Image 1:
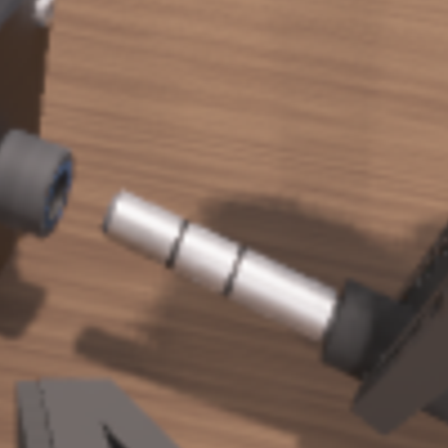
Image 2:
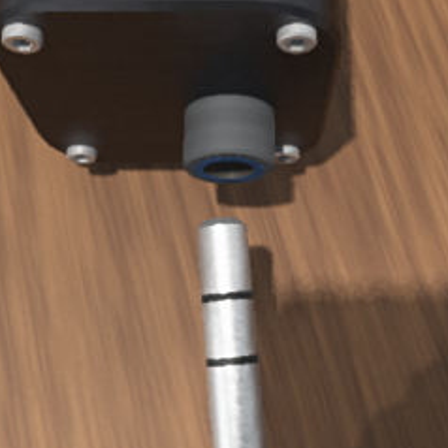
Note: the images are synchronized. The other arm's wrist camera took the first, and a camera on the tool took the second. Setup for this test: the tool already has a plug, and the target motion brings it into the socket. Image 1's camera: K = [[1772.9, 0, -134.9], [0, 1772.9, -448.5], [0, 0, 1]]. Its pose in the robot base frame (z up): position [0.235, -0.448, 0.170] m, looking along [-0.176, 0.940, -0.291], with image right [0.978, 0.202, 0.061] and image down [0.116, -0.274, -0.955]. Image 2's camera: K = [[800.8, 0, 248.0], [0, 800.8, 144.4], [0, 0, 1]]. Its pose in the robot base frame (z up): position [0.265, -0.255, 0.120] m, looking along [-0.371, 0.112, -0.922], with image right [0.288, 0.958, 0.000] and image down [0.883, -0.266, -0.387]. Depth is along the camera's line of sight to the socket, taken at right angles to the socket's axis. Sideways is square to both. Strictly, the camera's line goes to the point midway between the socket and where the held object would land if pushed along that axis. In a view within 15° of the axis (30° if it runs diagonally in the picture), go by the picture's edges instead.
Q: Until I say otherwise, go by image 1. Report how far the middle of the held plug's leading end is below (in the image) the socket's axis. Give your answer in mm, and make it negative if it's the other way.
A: -0.2
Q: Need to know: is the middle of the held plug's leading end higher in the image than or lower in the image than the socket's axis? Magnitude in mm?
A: 0.2 mm higher
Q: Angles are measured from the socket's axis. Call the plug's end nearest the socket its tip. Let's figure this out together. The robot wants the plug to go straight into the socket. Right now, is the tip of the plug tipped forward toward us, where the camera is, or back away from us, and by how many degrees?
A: Forward toward us, 10.2 degrees.
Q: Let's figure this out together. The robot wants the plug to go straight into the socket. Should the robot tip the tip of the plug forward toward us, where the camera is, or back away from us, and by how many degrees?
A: Back away from us, 10.2 degrees.
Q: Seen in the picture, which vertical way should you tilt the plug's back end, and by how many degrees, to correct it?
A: Up, 4.8°
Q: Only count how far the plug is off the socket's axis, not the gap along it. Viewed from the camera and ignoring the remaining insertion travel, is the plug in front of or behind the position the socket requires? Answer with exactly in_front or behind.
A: in_front
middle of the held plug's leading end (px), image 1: (107, 211)
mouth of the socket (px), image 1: (58, 194)
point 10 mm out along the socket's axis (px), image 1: (130, 221)
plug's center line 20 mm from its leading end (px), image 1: (256, 282)
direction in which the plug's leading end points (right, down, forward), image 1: [-0.89, -0.33, 0.30]
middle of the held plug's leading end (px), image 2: (220, 220)
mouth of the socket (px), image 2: (229, 169)
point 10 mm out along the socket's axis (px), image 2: (228, 244)
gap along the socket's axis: 7.2 mm
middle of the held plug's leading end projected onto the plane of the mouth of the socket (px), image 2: (221, 167)
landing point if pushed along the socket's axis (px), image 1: (56, 192)
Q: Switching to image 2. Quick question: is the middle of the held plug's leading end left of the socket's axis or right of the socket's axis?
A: left
